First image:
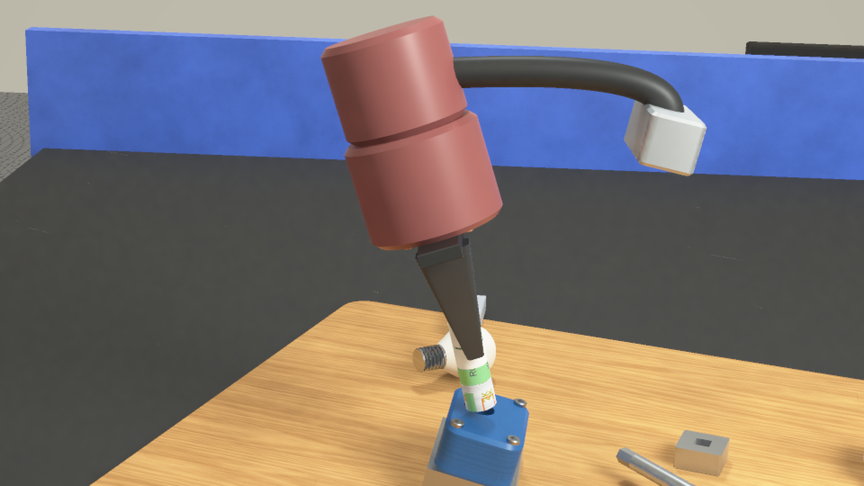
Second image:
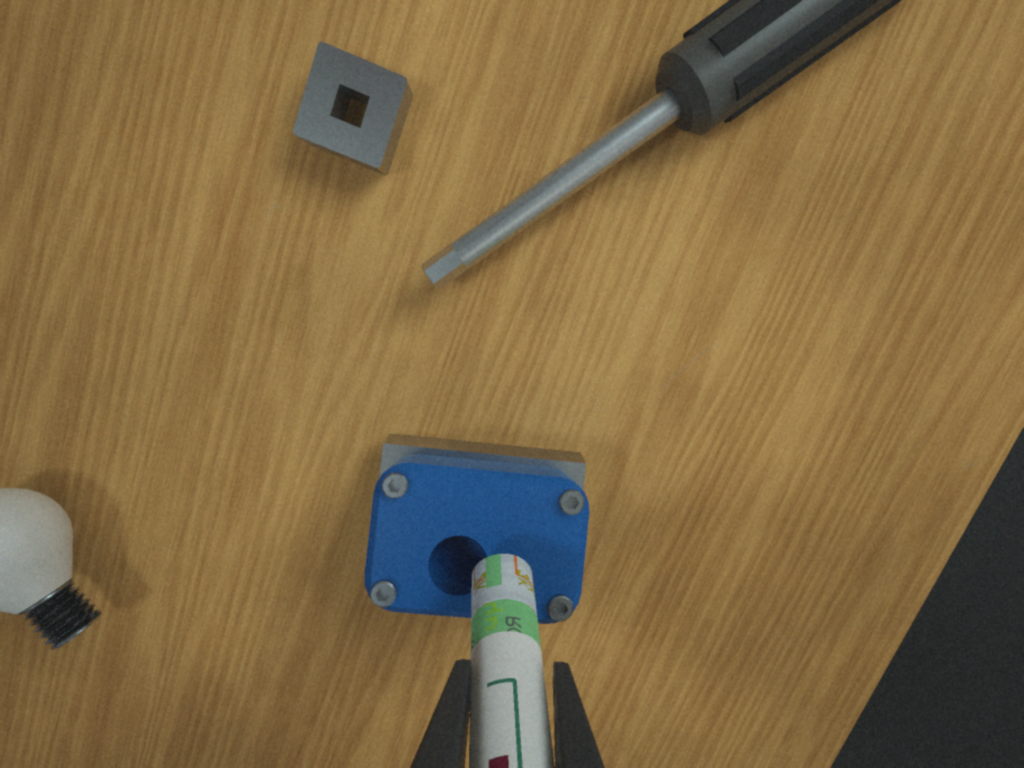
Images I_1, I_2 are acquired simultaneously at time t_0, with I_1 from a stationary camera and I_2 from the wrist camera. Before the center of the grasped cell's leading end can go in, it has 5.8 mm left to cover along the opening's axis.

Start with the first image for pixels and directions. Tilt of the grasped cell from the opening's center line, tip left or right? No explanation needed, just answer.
right
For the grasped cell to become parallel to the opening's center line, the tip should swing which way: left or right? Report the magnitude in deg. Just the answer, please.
left, 26°
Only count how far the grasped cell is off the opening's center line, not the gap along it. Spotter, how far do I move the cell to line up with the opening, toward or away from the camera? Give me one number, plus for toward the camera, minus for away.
-11 mm
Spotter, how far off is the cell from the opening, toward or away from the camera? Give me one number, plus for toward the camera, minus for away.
+11 mm
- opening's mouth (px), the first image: [479, 407]
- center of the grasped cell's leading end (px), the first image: [481, 405]
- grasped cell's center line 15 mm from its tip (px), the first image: [474, 375]
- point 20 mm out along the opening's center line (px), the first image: [491, 369]
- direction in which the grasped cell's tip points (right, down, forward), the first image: [0.20, 0.93, 0.29]
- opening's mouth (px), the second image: [458, 565]
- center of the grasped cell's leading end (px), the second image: [502, 575]
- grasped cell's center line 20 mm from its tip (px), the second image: [505, 649]
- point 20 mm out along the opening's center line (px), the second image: [455, 595]
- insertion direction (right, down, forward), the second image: [-0.06, 0.02, 1.00]
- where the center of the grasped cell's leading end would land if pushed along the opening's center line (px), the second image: [500, 567]
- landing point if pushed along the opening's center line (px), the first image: [477, 416]
